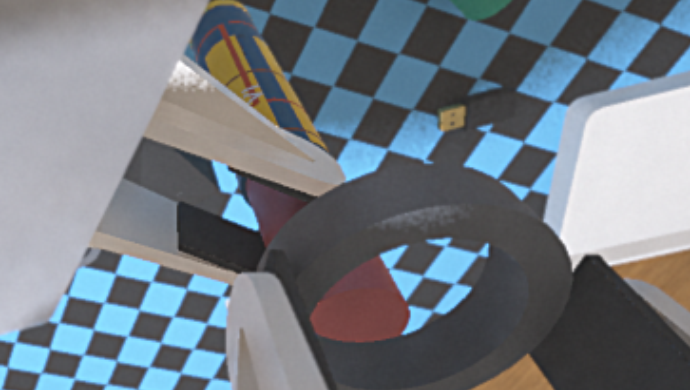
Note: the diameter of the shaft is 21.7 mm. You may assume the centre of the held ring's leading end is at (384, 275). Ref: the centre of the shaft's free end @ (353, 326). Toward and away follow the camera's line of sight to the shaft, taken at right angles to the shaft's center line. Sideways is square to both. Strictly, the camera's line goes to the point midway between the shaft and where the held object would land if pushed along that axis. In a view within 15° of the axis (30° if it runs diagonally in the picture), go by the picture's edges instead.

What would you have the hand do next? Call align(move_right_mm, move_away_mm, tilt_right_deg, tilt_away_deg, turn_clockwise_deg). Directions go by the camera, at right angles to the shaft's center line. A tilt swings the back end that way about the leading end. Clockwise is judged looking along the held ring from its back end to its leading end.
align(-8.5, 22.7, -2, 2, 0)

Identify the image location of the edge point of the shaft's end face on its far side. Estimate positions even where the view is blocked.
(368, 355)

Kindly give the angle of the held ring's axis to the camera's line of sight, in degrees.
47

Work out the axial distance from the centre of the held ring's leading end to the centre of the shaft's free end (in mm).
10.3

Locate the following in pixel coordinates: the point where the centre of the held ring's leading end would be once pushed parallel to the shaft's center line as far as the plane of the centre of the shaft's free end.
(362, 235)
